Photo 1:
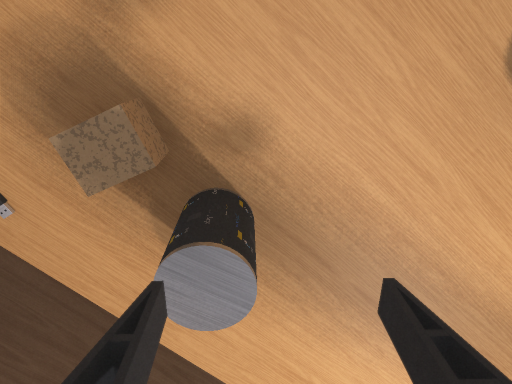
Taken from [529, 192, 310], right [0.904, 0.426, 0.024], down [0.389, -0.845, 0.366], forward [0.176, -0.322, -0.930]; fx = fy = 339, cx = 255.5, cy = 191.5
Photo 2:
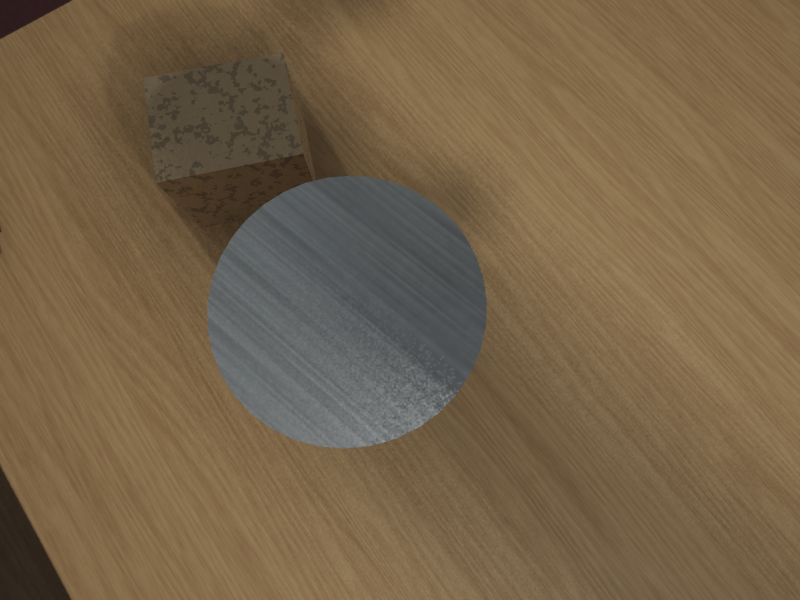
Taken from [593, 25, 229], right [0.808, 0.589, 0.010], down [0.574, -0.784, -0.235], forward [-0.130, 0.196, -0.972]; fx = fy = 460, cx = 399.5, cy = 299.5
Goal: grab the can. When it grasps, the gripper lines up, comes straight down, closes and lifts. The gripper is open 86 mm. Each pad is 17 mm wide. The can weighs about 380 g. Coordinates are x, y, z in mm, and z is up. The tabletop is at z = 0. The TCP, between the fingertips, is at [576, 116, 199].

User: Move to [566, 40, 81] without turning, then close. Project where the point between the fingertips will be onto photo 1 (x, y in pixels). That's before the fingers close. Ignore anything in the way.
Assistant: [209, 267]

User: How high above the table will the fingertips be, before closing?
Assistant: 81 mm

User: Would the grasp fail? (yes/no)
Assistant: no

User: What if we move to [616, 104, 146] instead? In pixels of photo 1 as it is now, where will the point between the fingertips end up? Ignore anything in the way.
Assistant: [319, 275]
